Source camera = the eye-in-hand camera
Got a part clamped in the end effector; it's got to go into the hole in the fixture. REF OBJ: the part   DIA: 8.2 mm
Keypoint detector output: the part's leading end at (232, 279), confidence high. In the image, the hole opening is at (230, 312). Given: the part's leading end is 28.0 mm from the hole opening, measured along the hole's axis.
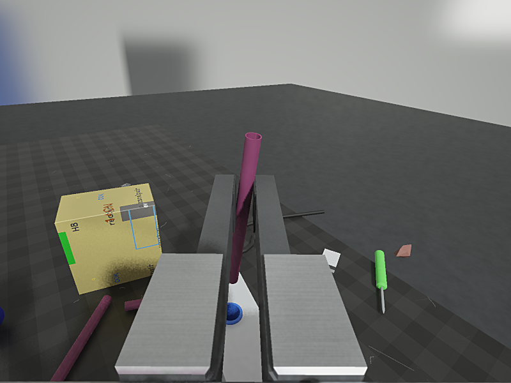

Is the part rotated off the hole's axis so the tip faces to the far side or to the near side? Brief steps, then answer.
Tip at (232, 279)
50 mm back along its center line: (239, 229)
If it were straight, that would be at (233, 221)
The difference has a component of 6.4 px to the near side
At about 0.92 px/mm, that's 6.4 / 0.92 = 7.0 mm
Its top leans asin(7.0 / 50) = 8° that way, so its tip points to the far side
Answer: Far side
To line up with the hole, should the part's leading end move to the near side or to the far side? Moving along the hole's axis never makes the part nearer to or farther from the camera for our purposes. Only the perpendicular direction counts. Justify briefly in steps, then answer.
Tip at (232, 279), hole at (230, 312)
Gap along the axis ≈ 28.0 mm
Pushed straight in, it lands at (232, 305)
Its miss has a component of 6.3 px to the far side
Scale that way ≈ 1.1 px/mm
Offset = 6.3 / 1.1 = 5.7 mm
Answer: Near side
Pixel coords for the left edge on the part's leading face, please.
(226, 278)
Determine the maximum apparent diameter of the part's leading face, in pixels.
11 px
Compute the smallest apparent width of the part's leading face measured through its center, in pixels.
9 px
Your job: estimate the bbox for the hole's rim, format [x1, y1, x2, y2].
[220, 304, 240, 320]
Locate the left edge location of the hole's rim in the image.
(220, 312)
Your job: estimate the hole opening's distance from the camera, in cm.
23.3 cm
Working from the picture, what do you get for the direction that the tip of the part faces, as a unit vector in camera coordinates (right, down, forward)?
[-0.12, 0.80, 0.58]
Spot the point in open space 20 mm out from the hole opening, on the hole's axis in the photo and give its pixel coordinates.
(230, 293)
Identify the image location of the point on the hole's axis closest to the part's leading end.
(230, 285)
